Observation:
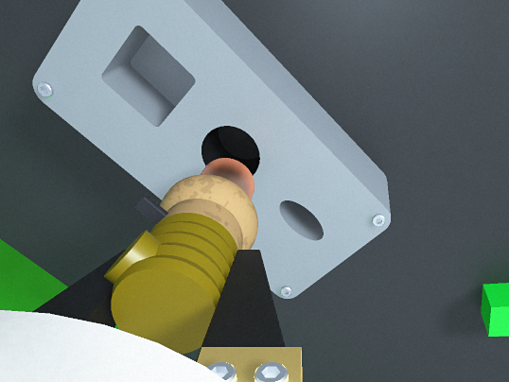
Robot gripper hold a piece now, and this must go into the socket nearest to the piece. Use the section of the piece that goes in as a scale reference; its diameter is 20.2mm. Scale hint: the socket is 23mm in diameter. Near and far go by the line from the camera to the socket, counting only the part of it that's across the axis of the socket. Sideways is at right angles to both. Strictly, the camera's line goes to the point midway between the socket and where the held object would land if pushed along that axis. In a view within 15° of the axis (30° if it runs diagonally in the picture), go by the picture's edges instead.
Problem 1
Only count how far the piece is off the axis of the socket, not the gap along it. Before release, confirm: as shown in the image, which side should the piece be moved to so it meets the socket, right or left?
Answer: Left
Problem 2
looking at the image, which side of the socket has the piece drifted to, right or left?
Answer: right
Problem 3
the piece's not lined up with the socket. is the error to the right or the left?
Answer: to the right
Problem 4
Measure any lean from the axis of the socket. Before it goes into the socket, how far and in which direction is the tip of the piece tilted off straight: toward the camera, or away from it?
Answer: 7° away from the camera
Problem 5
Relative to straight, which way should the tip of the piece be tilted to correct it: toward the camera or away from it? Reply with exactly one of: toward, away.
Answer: toward
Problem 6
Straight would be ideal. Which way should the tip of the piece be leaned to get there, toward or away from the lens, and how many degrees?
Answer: Toward the lens, 7°
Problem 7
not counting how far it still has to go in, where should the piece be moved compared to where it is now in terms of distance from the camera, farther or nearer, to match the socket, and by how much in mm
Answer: nearer, 4.3 mm
